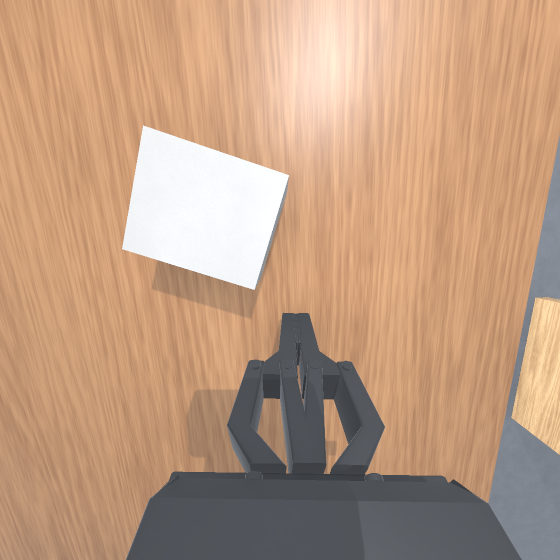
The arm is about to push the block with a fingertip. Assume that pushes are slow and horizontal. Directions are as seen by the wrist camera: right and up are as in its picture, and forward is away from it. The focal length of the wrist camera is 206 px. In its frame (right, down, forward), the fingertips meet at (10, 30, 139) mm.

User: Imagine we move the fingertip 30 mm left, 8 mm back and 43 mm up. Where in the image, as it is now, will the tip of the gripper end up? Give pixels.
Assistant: (249, 260)

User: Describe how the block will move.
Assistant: It slides along with almost no turn.
